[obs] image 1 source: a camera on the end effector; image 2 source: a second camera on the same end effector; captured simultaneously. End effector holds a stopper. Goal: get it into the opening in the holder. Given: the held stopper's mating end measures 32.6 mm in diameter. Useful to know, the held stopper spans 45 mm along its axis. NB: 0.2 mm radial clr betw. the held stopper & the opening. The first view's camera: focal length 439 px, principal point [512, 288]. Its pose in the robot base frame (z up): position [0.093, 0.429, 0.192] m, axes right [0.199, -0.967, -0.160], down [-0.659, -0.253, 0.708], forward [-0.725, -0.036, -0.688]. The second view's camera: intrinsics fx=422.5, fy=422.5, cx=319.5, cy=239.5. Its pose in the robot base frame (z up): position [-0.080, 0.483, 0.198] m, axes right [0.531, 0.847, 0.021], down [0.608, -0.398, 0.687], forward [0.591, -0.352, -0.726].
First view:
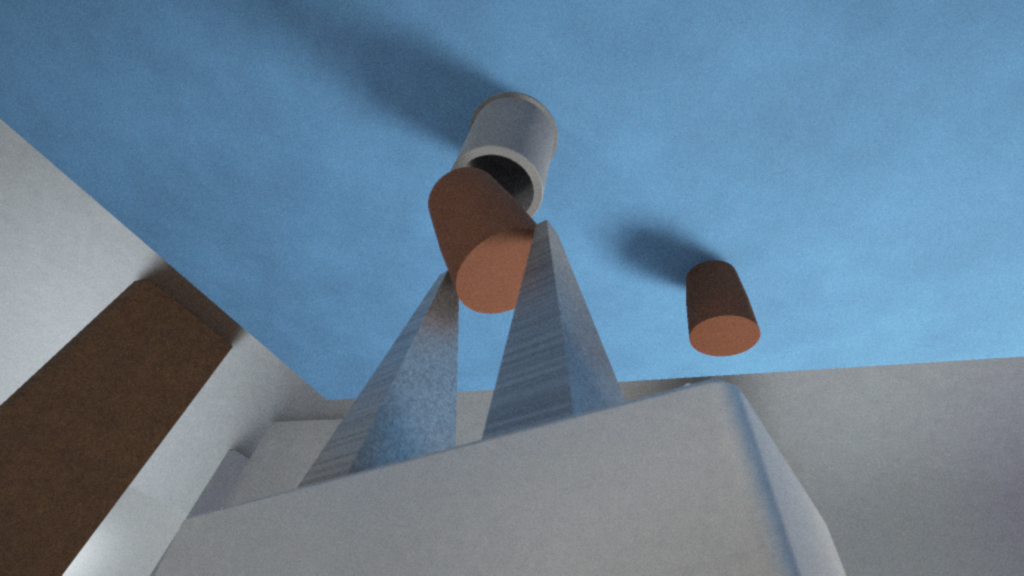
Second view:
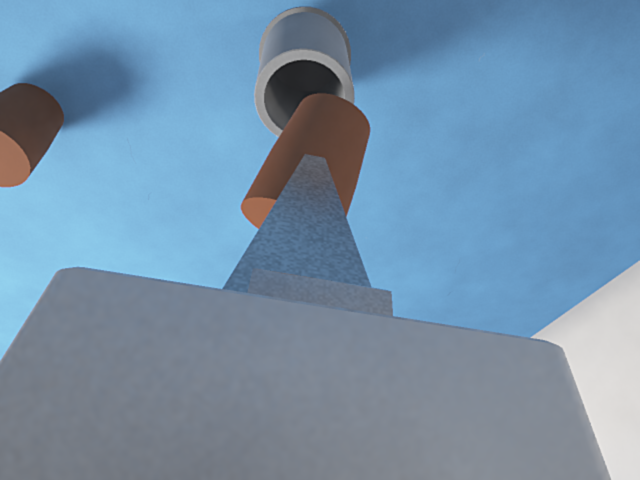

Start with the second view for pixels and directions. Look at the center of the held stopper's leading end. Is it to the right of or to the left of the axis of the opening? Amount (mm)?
11.1 mm right

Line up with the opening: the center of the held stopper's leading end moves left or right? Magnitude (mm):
11.1 mm left

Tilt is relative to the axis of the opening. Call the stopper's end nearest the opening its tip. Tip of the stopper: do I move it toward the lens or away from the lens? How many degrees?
Away from the lens, 23°

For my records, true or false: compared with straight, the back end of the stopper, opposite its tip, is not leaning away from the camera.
False

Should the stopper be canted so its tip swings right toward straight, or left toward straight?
Left
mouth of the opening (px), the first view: [495, 190]
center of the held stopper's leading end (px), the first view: [463, 200]
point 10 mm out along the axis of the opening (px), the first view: [491, 203]
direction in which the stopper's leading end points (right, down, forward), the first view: [-0.38, -0.65, 0.66]
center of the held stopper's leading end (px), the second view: [334, 122]
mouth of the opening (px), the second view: [304, 100]
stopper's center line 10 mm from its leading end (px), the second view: [325, 143]
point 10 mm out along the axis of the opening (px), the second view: [304, 112]
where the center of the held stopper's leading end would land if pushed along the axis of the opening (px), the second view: [331, 98]
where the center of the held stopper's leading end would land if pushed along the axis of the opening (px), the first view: [474, 173]

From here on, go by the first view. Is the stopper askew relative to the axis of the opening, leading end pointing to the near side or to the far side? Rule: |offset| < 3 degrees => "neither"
far side

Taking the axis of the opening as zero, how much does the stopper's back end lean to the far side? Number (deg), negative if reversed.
-13
